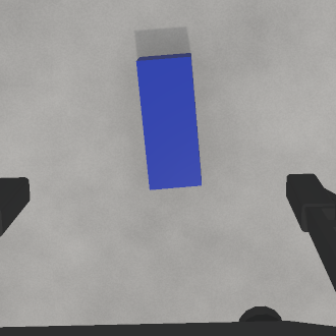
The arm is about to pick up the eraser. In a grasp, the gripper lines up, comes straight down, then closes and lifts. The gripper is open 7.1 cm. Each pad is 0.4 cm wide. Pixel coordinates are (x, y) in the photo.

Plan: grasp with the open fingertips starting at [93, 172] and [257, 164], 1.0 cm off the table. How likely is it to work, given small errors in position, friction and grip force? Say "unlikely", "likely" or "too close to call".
too close to call
